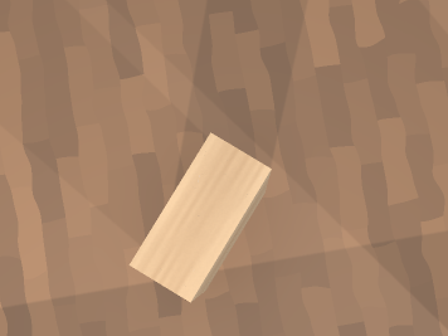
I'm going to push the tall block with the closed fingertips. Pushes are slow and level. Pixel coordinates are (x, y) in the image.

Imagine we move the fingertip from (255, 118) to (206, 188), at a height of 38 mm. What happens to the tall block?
It slides, and turns counterclockwise by about 5° (seen from above).
